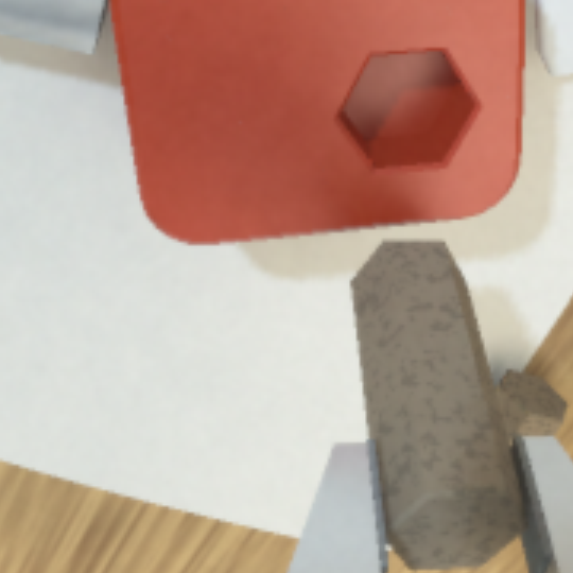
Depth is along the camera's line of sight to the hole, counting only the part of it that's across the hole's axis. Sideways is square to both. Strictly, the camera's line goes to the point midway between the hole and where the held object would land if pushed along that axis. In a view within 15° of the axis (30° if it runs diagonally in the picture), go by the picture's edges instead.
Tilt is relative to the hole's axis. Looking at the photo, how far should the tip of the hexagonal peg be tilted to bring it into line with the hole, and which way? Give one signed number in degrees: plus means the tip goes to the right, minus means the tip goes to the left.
-5°

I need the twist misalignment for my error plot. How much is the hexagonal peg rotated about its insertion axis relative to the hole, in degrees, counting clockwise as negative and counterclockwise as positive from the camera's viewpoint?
-5°

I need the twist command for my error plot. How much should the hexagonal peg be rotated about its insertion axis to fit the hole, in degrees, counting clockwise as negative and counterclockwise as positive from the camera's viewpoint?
5°

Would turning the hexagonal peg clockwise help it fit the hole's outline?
No.

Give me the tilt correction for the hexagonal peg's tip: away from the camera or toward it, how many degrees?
Away from the camera, 4°

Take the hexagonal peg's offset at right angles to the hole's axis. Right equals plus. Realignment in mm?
12 mm

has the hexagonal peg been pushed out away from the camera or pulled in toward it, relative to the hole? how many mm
pushed out away from the camera, 29 mm

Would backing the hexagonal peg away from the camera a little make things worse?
Yes

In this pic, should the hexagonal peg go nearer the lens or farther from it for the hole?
Nearer
